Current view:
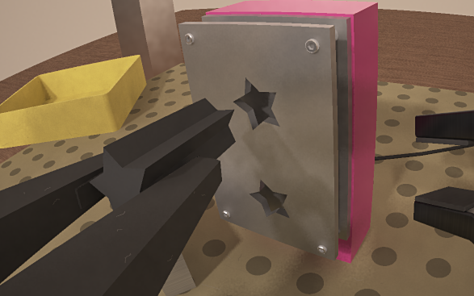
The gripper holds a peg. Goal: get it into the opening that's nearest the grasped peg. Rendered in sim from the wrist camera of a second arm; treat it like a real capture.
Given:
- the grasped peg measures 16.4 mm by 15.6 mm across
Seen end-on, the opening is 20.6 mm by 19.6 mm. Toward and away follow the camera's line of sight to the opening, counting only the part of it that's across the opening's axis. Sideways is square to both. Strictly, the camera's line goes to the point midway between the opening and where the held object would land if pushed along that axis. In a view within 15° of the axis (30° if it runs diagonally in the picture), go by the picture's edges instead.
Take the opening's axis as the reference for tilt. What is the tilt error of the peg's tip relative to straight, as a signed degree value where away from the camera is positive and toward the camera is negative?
+23.0°
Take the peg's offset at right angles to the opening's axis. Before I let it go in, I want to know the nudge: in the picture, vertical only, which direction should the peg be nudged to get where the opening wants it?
Down
